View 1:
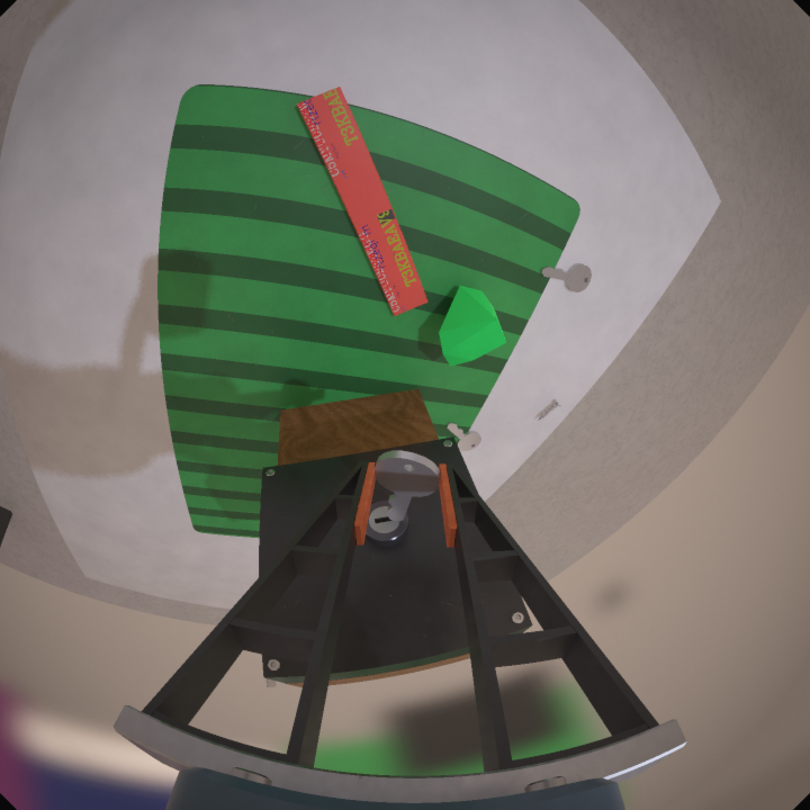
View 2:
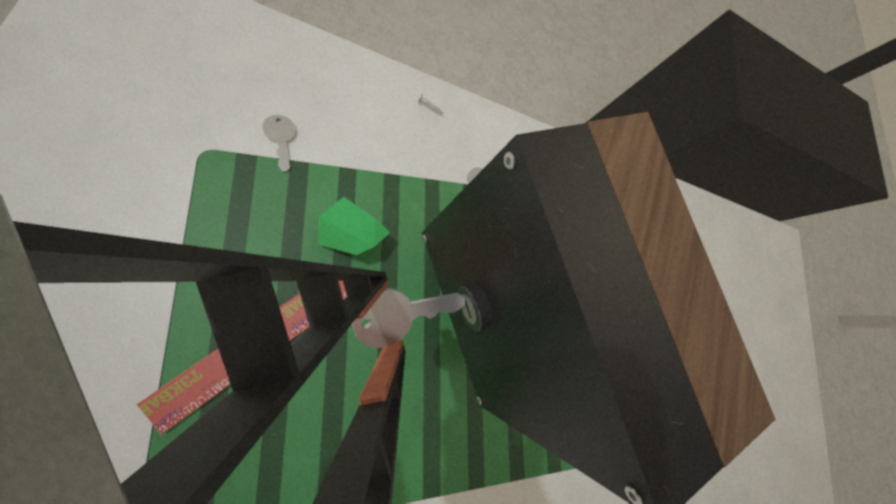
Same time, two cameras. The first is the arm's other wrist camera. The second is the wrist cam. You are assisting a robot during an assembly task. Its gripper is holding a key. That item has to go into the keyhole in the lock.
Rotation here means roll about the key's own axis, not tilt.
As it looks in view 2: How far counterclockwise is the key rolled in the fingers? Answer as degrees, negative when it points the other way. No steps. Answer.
-11
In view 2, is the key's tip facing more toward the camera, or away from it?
Away
